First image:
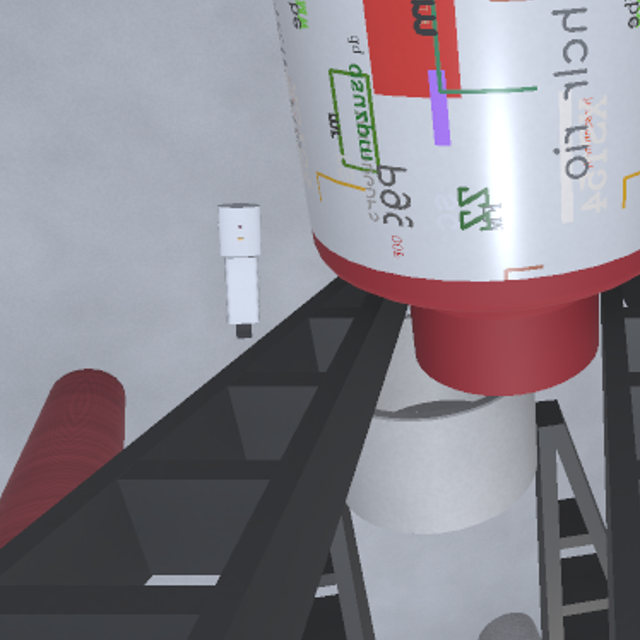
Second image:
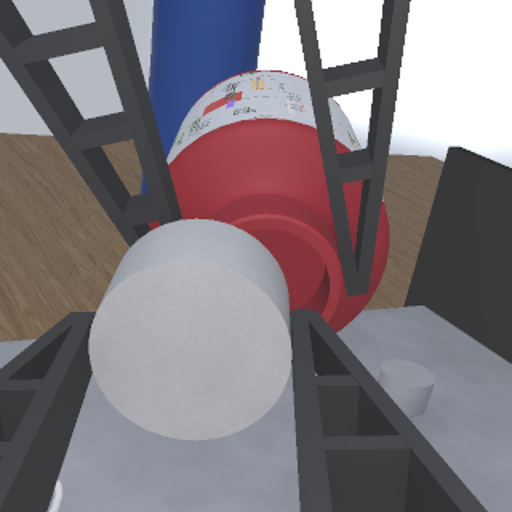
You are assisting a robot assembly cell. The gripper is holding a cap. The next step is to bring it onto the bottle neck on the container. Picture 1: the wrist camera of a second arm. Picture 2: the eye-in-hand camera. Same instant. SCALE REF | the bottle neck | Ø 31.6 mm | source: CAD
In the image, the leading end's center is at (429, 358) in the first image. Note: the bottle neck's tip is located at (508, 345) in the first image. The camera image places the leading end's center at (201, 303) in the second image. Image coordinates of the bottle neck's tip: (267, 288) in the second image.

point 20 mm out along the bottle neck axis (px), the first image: (513, 438)
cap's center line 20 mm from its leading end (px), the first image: (438, 451)
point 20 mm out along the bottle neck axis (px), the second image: (267, 332)
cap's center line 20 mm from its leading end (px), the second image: (192, 347)
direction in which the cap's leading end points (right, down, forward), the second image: [-0.02, -0.45, 0.89]
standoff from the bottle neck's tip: 2.3 mm
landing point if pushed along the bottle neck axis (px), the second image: (201, 298)
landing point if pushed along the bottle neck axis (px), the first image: (428, 347)
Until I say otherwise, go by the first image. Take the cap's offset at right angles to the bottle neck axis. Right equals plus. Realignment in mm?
13.7 mm
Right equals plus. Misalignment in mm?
-13.7 mm
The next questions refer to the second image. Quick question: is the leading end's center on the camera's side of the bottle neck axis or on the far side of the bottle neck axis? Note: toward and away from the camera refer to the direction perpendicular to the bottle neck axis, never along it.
far side
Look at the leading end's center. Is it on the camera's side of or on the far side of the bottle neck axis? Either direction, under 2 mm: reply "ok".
far side
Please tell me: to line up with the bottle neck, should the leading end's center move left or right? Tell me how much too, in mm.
right, 13.3 mm
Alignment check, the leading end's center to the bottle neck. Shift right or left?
right
